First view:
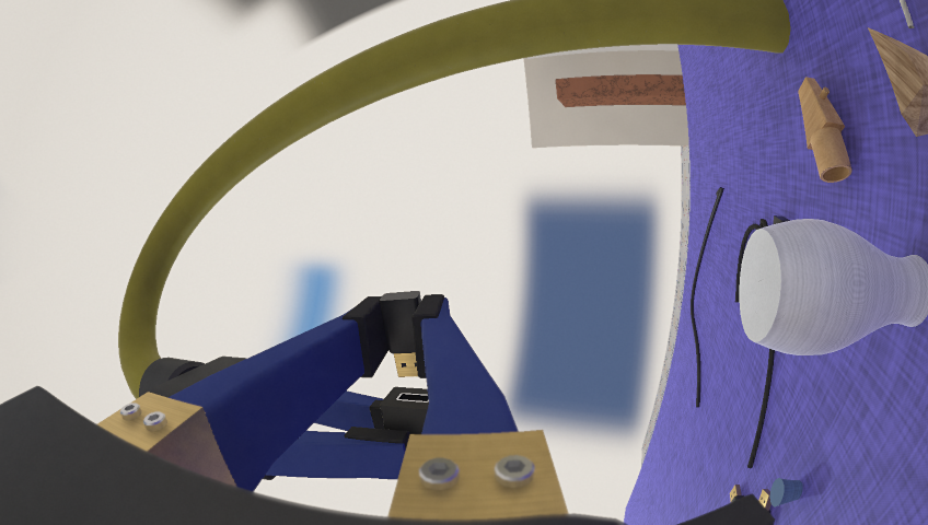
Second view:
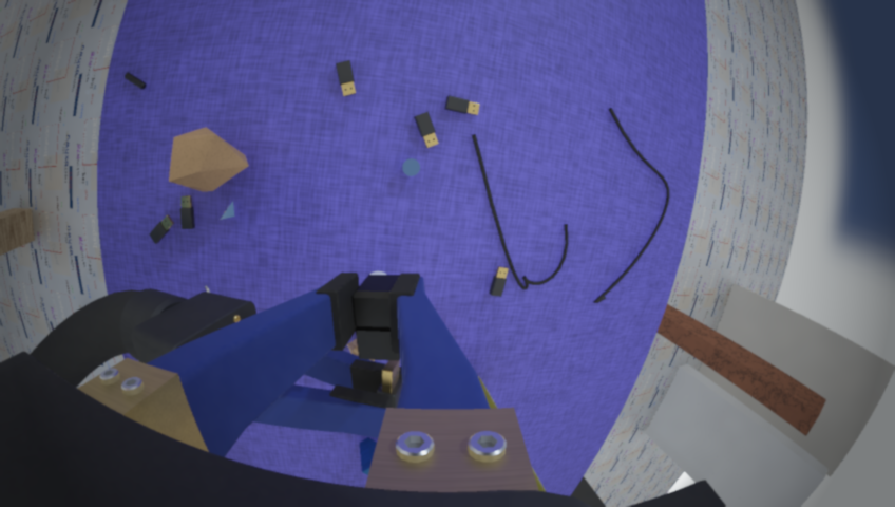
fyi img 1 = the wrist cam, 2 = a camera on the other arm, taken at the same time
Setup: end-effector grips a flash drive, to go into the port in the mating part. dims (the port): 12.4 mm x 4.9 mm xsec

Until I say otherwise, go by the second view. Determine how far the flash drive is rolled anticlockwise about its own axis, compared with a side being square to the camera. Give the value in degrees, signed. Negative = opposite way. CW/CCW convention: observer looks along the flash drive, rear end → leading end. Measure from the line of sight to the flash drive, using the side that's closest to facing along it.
16
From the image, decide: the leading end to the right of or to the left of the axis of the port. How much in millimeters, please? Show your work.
Leading end at [391, 363], port at [384, 345]
Gap along the axis ≈ 9.6 mm
Pushed straight in, it lands at [389, 345]
Its miss has a component of 5.9 px to the right
Scale that way ≈ 2.33 px/mm
Offset = 5.9 / 2.33 = 2.5 mm
Answer: Right, 2.5 mm
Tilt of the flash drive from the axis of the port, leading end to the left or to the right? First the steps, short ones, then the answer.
Leading end at [391, 363]
10 mm back along its center line: [390, 381]
If it were straight, that would be at [393, 382]
The difference has a component of 2.7 px to the left
At about 2.2 px/mm, that's 2.7 / 2.2 = 1.2 mm
Its rear end leans asin(1.2 / 10) = 7° that way, so its leading end points to the right
Answer: Right
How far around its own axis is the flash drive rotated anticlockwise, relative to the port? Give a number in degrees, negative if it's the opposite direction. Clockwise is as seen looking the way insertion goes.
9
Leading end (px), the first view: [413, 374]
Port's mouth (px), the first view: [414, 397]
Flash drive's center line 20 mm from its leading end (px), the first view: [405, 329]
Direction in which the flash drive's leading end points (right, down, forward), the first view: [0.10, 0.97, 0.23]
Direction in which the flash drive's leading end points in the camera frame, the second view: [0.12, -0.97, -0.23]
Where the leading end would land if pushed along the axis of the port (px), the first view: [416, 394]
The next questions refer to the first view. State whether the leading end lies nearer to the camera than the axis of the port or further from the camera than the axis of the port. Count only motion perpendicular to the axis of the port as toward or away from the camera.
Further
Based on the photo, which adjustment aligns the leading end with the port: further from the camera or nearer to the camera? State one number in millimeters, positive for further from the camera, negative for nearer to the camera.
-2.4
